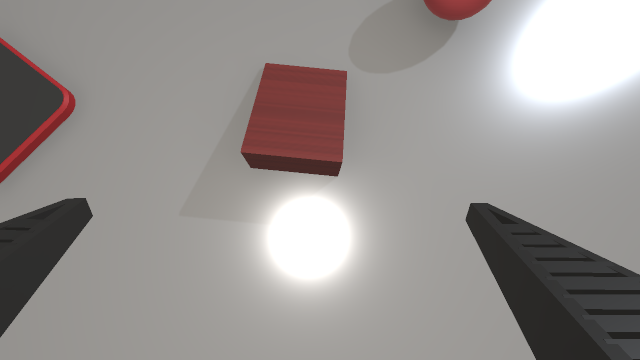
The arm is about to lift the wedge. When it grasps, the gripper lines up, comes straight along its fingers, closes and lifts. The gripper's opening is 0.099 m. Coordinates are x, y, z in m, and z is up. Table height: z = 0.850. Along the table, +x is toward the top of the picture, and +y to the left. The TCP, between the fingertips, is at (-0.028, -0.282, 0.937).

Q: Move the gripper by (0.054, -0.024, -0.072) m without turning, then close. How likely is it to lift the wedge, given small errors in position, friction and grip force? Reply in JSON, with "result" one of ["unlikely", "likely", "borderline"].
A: {"result": "borderline"}

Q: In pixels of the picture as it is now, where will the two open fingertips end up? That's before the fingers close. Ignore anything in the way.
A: (247, 124) and (438, 128)

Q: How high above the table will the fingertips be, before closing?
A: 0.015 m

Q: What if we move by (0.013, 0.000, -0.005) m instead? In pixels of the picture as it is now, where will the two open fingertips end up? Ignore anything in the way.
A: (108, 165) and (455, 170)

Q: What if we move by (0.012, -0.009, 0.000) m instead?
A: (132, 162) and (496, 167)
